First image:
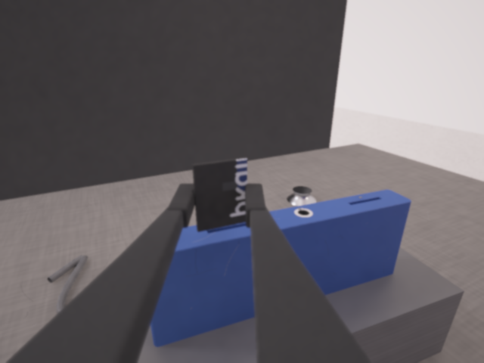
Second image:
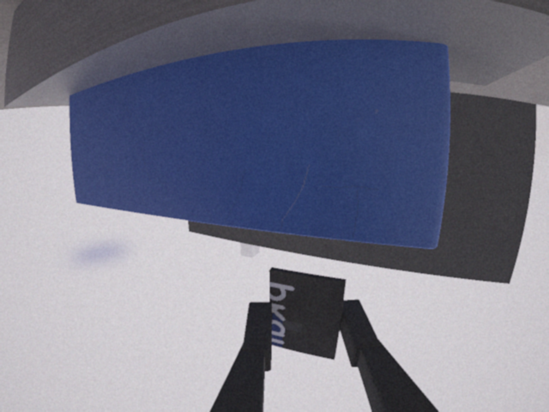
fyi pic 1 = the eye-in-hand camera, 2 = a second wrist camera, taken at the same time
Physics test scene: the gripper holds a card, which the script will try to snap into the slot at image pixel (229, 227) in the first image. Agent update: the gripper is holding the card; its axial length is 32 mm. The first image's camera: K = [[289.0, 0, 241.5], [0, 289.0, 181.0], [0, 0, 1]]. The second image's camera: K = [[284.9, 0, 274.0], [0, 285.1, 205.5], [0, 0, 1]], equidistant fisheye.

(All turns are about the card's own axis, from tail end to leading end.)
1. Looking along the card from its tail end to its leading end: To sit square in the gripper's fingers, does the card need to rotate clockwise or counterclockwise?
clockwise
